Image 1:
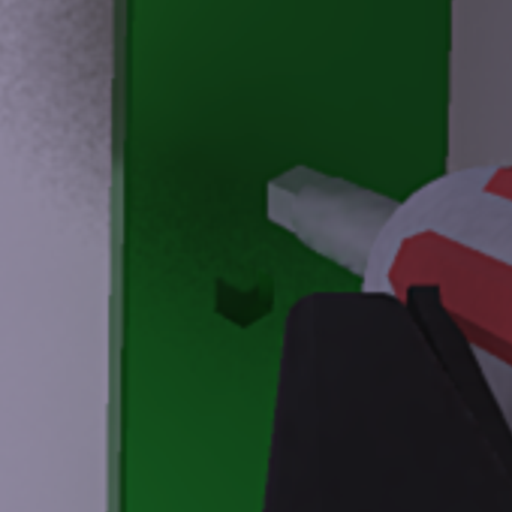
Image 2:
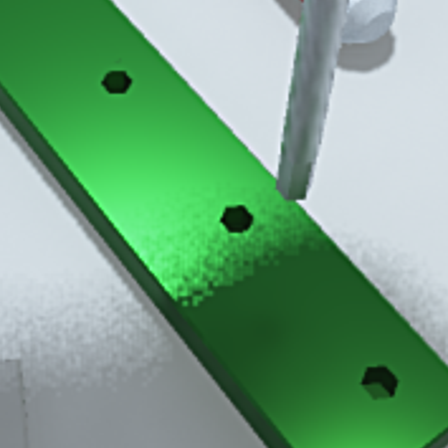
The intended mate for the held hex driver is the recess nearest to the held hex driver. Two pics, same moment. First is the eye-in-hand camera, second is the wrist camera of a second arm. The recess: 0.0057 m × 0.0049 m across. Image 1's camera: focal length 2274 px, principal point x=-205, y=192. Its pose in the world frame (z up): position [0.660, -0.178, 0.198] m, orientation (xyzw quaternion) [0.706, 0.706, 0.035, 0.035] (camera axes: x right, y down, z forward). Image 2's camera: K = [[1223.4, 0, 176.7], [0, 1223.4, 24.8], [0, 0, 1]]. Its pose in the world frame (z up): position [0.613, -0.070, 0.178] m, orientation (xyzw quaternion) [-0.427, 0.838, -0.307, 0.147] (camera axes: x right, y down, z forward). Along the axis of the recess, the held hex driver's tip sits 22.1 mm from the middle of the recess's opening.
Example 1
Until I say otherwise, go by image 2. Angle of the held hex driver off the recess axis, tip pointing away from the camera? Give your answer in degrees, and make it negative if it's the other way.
0
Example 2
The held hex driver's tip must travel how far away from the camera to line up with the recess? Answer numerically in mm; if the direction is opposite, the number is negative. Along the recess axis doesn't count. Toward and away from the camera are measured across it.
6.9
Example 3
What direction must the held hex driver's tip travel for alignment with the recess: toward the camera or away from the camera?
Away
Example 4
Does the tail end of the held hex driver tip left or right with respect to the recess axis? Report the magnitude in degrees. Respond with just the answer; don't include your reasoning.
0°
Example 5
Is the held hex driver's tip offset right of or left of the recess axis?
Right
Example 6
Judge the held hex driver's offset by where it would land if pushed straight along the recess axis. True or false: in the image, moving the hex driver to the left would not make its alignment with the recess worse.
True
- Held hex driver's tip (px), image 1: x=298, y=199
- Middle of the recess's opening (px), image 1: x=244, y=295
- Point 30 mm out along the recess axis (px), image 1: x=327, y=356
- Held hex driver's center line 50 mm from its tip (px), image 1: x=500, y=298
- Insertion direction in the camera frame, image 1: [0.00, -0.10, 1.00]
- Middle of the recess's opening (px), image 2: x=236, y=219
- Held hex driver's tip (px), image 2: x=293, y=188
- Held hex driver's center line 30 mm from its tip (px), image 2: x=316, y=56
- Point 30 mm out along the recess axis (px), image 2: x=248, y=108
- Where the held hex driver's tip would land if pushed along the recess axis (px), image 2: x=280, y=264
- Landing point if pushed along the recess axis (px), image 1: x=240, y=172
